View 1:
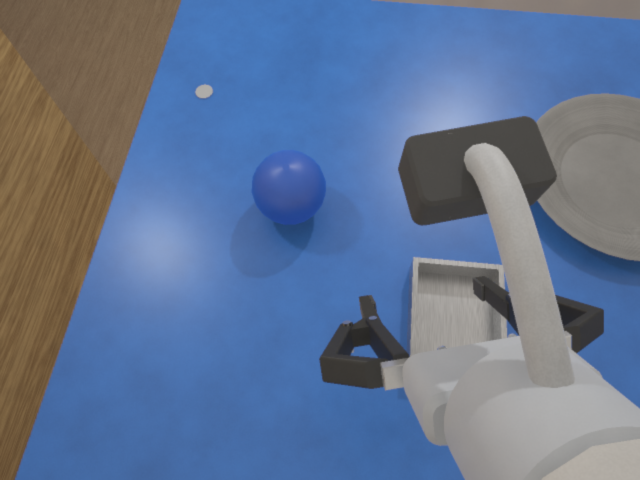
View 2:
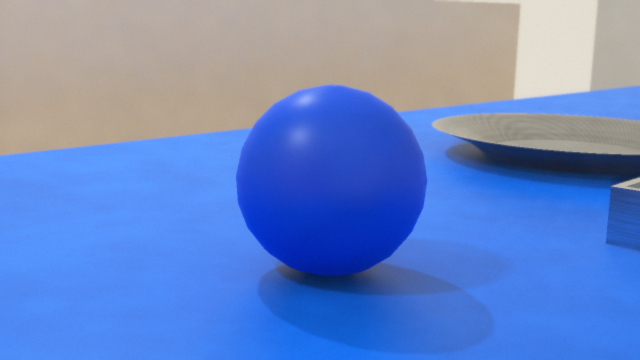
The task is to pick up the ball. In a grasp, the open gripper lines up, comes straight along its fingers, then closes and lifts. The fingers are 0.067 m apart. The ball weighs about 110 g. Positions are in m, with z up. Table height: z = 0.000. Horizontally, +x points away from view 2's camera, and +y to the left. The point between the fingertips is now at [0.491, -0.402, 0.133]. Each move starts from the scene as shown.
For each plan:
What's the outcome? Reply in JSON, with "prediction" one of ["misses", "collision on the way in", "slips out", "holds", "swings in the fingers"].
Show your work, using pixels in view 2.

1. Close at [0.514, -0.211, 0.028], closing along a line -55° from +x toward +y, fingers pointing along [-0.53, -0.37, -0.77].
Open fingertips: [207, 192] and [350, 177]
Their height above the table: 0.028 m
Way in: clear.
The fingers overlap it by 0.015 m from their tips.
They meet a corner or a slope.
That's too steep for friction to hold.
Answer: {"prediction": "slips out"}

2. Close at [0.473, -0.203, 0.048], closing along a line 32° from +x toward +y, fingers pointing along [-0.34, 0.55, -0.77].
Open fingertips: [213, 137] and [305, 167]
Their height above the table: 0.048 m
Way in: clear.
The fingers overlap it by 0.031 m from their tips.
They meet a corner or a slope.
That's too steep for friction to hold.
Answer: {"prediction": "slips out"}
